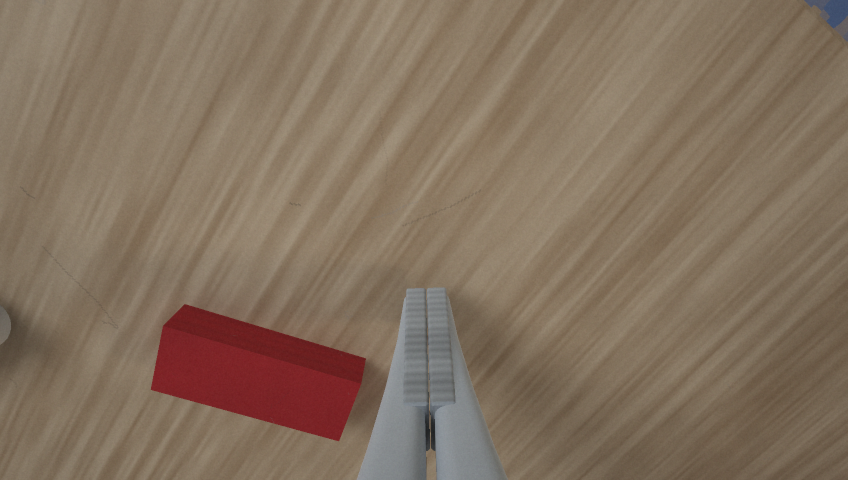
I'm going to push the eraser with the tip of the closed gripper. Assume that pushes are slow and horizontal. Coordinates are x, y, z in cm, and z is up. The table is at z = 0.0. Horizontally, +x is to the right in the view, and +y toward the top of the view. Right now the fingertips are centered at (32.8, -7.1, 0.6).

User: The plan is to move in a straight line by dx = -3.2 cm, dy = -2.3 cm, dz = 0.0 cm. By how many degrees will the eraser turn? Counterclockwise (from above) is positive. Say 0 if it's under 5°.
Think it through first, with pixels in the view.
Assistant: The push goes from (426, 310) to (314, 381).
In the view, it goes mostly left.
The center of mass is at (262, 373).
The push's line passes below the center of mass.
Pushing left, below the center of mass, turns it clockwise.
Answer: -32

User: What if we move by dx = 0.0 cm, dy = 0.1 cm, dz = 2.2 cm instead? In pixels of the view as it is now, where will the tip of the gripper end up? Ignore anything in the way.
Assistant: (428, 356)

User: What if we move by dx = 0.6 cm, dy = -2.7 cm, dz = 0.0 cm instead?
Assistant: (448, 393)

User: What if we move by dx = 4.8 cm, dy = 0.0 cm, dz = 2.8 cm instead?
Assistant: (658, 374)

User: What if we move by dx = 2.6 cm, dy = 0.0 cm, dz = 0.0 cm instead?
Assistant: (523, 310)
